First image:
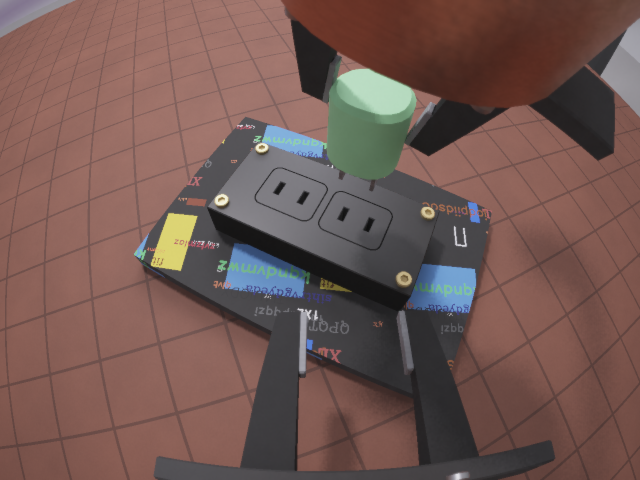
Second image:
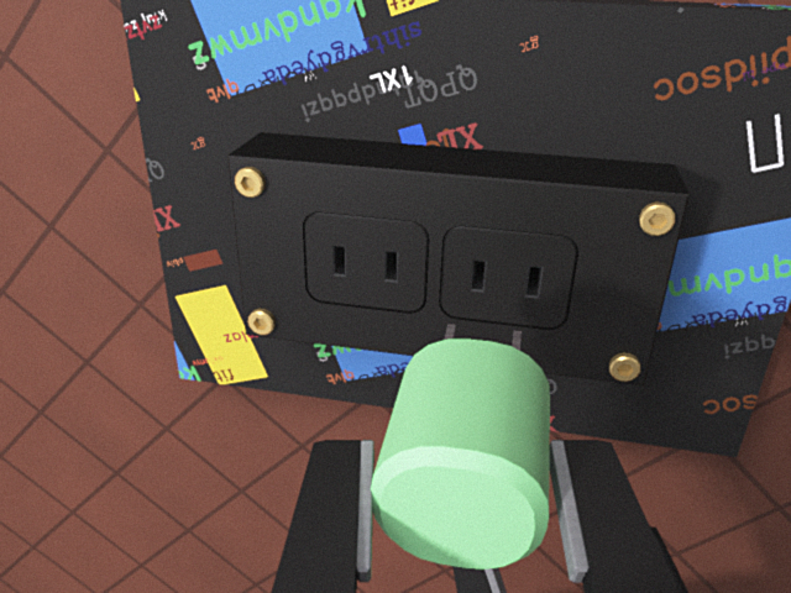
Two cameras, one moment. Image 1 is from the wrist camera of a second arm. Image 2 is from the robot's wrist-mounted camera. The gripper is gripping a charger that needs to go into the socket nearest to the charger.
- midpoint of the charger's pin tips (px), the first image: [358, 179]
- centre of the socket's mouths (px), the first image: [356, 219]
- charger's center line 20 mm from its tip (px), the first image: [364, 146]
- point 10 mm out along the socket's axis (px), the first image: [359, 206]
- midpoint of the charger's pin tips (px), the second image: [483, 339]
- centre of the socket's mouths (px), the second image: [505, 279]
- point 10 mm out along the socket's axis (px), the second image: [503, 299]
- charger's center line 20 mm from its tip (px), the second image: [473, 405]
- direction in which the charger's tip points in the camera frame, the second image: [0.19, -0.51, 0.84]
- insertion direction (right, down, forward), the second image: [0.20, -0.47, 0.86]
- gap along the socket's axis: 27.0 mm
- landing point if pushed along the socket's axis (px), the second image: [493, 278]
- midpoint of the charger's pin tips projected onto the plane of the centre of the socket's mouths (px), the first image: [350, 217]

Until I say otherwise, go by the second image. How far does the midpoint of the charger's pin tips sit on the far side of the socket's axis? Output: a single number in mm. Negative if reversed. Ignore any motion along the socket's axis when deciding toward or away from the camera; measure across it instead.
0.3

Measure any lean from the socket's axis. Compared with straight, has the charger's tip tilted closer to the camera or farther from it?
Closer to the camera.
